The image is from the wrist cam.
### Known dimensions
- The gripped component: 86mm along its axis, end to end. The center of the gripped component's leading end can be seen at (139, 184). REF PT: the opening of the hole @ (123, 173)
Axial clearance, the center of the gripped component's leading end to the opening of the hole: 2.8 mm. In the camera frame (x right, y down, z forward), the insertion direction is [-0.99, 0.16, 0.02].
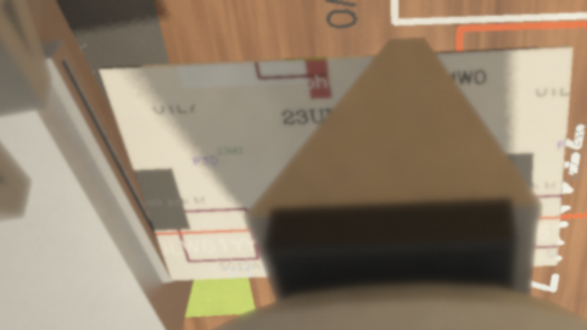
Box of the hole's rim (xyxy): [62, 59, 171, 265]
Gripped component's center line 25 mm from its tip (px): (261, 179)
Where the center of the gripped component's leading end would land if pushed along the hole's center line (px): (126, 186)
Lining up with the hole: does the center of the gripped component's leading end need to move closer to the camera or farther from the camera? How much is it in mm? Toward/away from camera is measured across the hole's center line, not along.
0 mm
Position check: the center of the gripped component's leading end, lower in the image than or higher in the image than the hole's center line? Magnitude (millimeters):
3 mm lower
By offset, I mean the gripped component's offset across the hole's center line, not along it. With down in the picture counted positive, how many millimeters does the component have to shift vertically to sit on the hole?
-3 mm
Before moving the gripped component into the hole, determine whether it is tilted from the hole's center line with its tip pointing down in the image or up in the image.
Up
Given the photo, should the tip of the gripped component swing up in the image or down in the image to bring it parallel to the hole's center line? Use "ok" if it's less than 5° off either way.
Down
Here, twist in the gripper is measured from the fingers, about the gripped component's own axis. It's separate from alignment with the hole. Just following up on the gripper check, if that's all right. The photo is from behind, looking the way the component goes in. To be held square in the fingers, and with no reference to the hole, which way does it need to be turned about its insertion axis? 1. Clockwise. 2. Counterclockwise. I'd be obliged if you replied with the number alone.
2
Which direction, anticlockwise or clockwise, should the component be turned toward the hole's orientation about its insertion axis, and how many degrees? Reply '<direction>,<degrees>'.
anticlockwise,4
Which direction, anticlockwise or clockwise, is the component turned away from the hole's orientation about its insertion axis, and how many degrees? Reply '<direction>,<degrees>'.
clockwise,4
